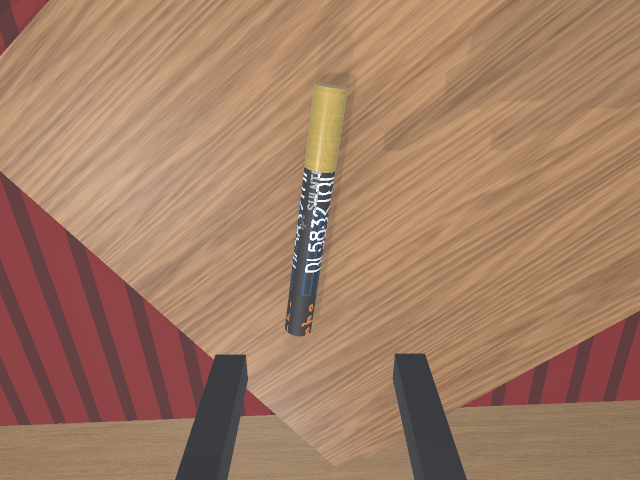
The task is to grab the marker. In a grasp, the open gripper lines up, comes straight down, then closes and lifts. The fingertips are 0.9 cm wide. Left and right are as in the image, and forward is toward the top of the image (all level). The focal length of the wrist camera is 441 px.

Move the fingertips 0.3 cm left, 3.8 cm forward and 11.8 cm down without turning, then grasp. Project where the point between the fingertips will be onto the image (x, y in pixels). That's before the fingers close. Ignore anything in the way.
(313, 144)

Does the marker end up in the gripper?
Yes.
